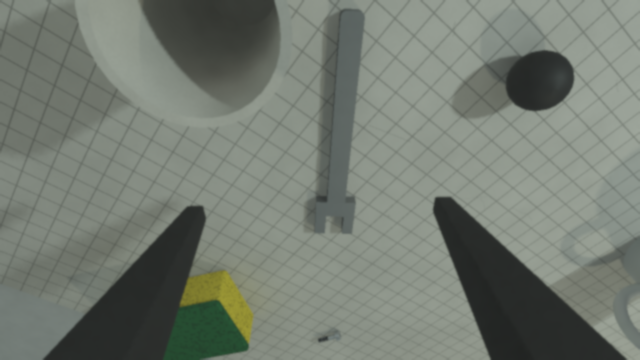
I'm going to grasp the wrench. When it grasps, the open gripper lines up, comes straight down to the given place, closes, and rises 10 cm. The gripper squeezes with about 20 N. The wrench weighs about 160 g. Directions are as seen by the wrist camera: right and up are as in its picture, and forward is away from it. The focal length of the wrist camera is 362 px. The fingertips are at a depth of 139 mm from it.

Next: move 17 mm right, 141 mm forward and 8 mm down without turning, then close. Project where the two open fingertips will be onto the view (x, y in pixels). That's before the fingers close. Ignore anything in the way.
[285, 206] and [399, 202]

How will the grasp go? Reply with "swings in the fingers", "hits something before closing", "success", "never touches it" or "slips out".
success

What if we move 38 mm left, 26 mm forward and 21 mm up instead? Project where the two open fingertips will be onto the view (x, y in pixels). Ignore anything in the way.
[140, 160] and [333, 153]

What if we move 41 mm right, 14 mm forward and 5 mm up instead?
[311, 196] and [519, 189]

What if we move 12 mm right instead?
[236, 211] and [465, 203]

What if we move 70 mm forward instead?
[243, 201] and [395, 195]

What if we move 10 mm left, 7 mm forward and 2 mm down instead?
[186, 215] and [404, 208]

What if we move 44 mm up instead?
[204, 96] and [433, 88]

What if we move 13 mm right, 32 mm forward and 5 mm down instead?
[254, 216] and [440, 210]
